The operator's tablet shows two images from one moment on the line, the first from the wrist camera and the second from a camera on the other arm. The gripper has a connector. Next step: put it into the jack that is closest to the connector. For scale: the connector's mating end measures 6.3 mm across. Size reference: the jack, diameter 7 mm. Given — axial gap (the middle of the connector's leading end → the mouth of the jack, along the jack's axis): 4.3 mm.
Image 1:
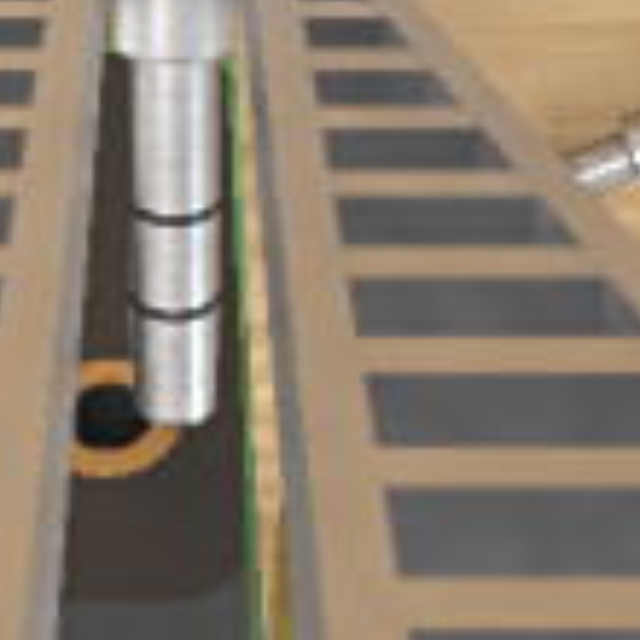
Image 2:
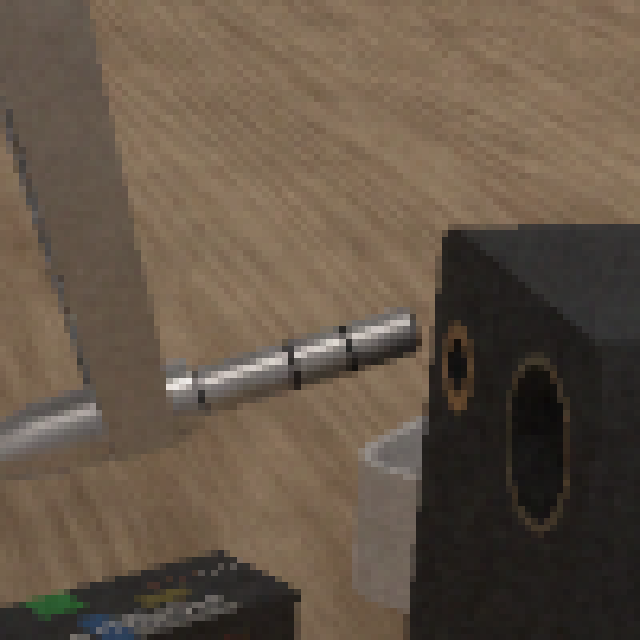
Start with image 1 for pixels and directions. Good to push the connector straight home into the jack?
Not yet. Swing the connector's back end 2.5° left and 16.2° closer to the camera, pivoting on its tip. Shift the connector 5.0 mm left and 3.8 mm farther from the camera. Then slide it straight in.
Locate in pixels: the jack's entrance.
(109, 416)
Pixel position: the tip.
(174, 411)
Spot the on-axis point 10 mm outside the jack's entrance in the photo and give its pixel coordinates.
(103, 321)
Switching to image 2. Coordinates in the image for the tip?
(415, 328)
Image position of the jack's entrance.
(457, 366)
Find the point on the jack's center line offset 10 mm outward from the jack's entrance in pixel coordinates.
(382, 368)
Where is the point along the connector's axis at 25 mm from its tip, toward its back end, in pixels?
(231, 383)
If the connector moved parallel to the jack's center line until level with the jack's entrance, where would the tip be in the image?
(447, 328)
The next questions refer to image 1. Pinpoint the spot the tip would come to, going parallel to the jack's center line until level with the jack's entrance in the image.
(176, 451)
